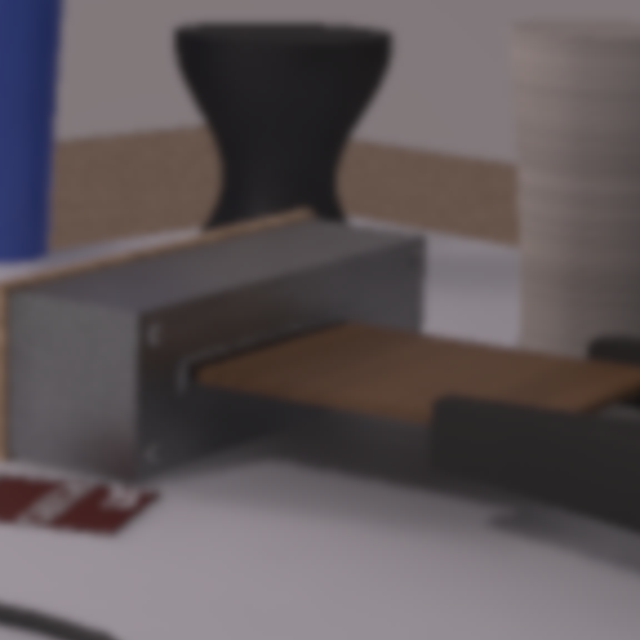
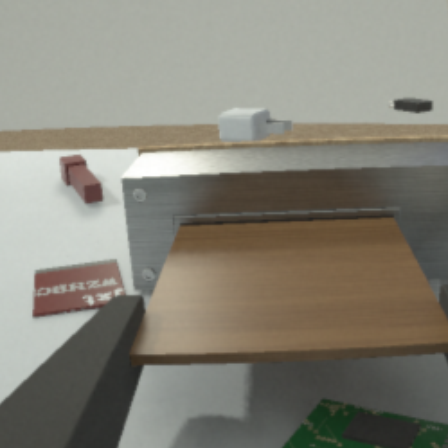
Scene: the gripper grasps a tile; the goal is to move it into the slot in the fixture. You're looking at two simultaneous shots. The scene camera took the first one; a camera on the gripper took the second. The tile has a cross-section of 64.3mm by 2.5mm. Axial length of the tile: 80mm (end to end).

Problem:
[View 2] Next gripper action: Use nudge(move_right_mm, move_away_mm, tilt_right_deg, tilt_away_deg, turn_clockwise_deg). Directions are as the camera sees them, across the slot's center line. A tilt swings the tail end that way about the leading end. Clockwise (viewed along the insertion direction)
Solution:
nudge(0.0, 0.1, 0, 0, 0)
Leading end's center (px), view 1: (277, 349)
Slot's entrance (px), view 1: (271, 348)
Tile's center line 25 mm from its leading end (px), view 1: (372, 366)
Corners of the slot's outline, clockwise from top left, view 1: (188, 367), (346, 319), (345, 331), (188, 381)
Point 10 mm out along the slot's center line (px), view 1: (308, 355)
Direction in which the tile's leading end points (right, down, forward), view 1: [-0.82, -0.14, 0.56]
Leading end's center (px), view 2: (286, 225)
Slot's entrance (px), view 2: (286, 223)
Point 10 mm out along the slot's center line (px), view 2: (287, 234)
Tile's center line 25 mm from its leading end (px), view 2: (288, 255)
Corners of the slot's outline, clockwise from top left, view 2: (179, 223), (393, 214), (393, 224), (180, 232)
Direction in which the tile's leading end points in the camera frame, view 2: [-0.01, -0.32, 0.95]
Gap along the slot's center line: 2 mm
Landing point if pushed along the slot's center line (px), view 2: (286, 223)
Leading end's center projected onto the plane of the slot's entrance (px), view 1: (271, 348)

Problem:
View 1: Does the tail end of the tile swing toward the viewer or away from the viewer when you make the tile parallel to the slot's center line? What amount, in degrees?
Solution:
0°

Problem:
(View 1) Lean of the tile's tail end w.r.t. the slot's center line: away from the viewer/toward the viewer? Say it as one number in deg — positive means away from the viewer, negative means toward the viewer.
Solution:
0
